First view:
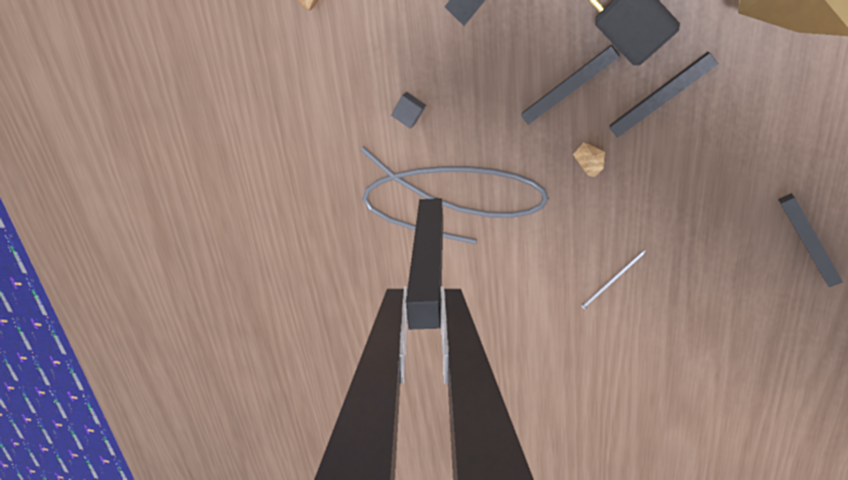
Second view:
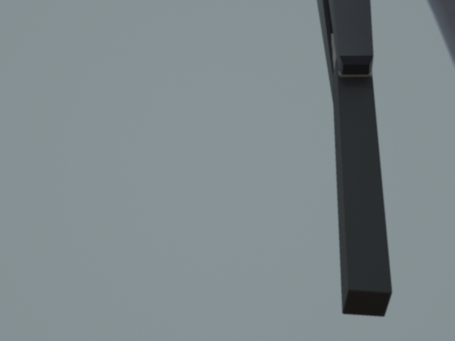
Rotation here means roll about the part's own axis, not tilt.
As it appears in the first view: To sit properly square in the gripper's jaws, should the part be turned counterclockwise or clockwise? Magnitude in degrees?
Clockwise, 5°
